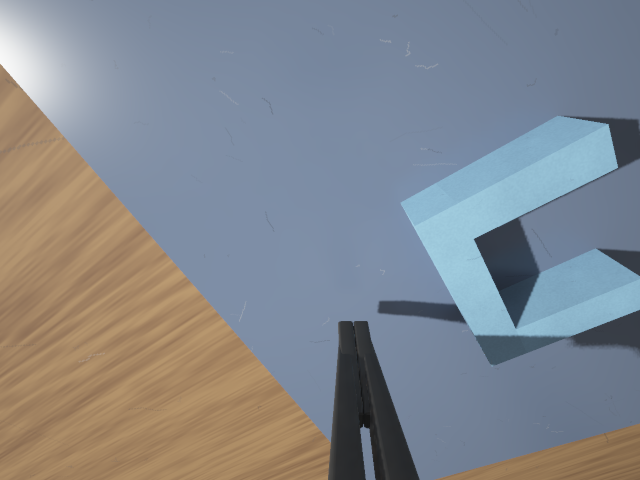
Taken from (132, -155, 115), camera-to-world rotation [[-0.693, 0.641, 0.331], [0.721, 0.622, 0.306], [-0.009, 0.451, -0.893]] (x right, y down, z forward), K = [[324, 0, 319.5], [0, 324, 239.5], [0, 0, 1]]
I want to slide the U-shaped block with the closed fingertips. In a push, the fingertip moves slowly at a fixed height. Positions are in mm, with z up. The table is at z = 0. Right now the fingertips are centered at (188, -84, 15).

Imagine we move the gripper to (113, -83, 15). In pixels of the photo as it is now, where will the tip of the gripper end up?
(522, 202)

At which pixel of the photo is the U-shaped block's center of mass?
(505, 260)

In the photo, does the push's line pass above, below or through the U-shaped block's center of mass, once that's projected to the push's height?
Above it

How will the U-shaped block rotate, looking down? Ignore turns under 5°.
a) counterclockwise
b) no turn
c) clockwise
c

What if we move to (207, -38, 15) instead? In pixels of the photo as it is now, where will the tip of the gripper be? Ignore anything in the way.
(391, 403)

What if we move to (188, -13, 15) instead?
(457, 408)

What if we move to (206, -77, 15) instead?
(333, 359)

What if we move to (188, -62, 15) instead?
(389, 355)
